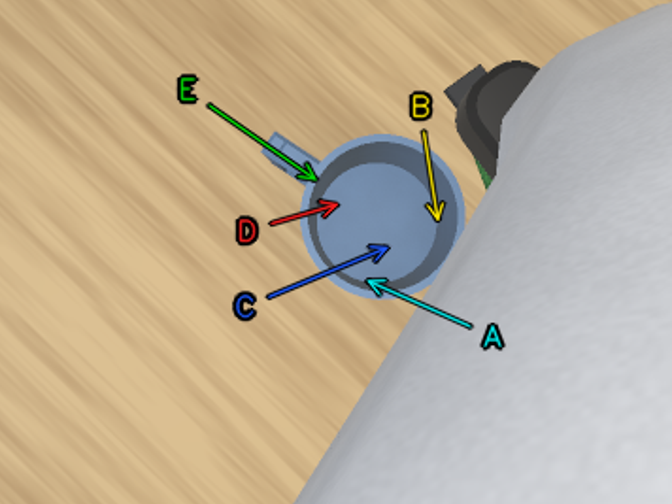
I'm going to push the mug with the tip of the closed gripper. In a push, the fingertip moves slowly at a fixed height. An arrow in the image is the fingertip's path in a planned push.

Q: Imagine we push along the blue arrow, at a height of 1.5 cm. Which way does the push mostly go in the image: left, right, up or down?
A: right

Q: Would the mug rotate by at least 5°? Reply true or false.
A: true
